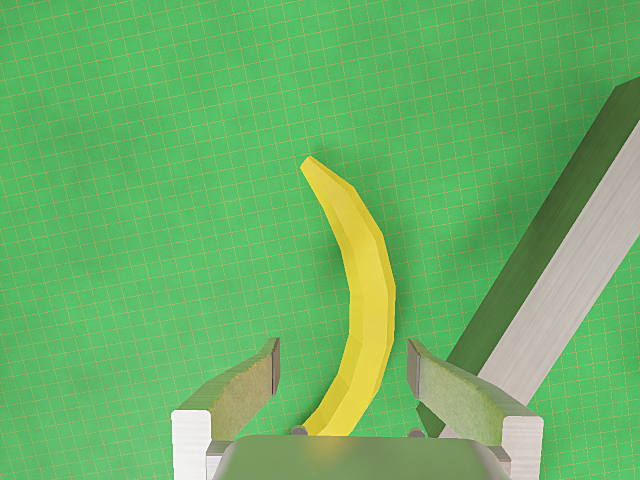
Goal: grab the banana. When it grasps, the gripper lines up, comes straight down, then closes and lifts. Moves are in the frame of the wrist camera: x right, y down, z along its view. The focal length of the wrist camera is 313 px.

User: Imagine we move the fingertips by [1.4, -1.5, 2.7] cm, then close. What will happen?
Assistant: It's held firmly, and lifts cleanly.

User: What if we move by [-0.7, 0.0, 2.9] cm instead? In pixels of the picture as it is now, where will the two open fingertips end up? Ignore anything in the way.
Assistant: [275, 339] and [382, 341]

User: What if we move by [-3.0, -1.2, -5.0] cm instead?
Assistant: [179, 374] and [362, 377]

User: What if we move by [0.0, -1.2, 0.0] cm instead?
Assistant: [280, 335] and [406, 336]

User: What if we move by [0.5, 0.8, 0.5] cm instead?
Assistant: [290, 369] and [413, 371]

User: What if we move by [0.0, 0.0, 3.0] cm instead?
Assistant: [286, 339] and [393, 340]

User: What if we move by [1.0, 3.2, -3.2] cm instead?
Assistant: [295, 462] and [453, 465]

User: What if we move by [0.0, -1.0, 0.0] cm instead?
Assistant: [280, 338] and [406, 340]
